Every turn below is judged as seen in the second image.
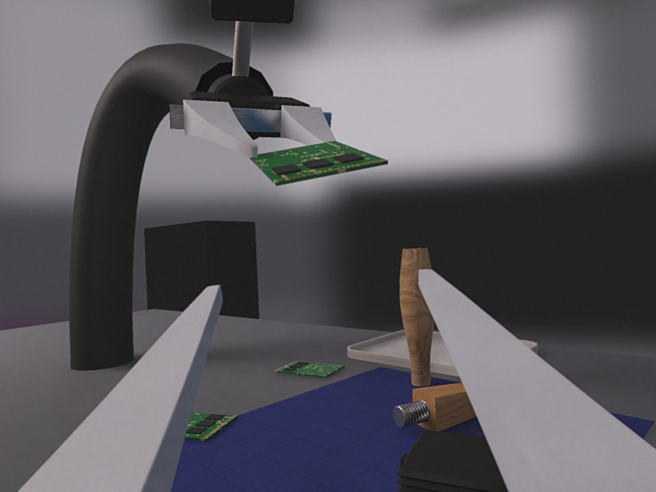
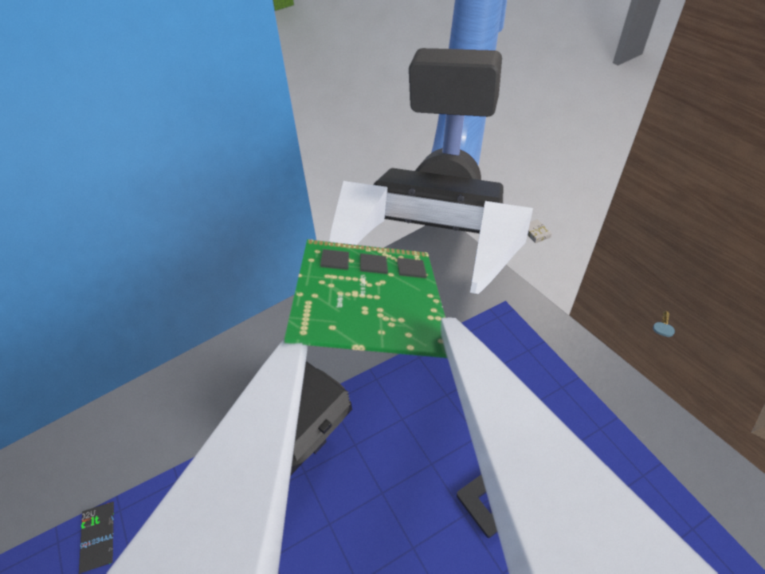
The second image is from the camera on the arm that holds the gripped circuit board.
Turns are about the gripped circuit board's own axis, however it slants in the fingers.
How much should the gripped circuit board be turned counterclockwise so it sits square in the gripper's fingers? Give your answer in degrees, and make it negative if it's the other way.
+11
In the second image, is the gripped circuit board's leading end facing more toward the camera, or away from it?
away
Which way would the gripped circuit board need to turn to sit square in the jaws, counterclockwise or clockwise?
counterclockwise
